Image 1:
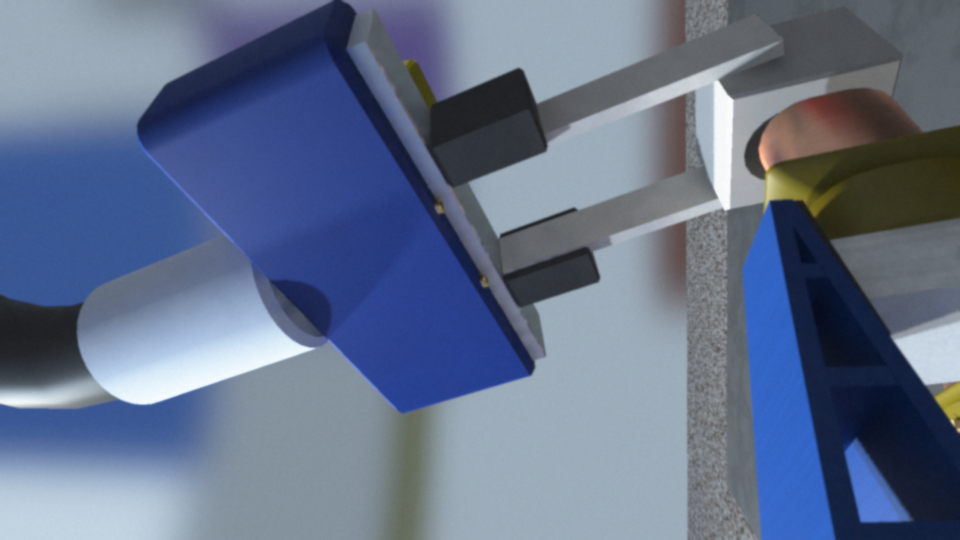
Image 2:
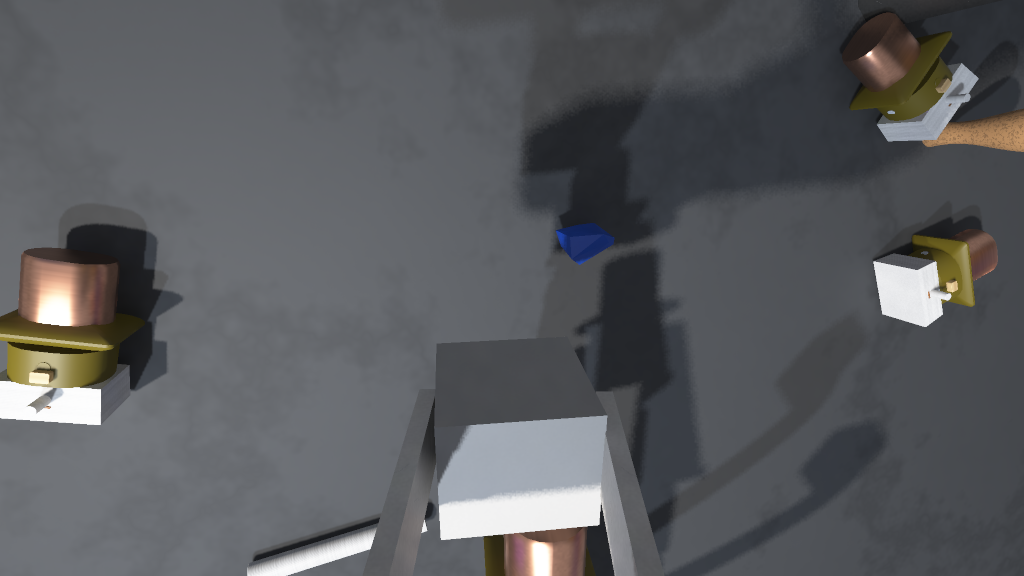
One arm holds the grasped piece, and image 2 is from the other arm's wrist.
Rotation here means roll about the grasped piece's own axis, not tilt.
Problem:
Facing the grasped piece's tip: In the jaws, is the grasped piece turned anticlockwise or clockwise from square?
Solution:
Clockwise
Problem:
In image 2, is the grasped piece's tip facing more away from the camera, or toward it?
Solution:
Toward
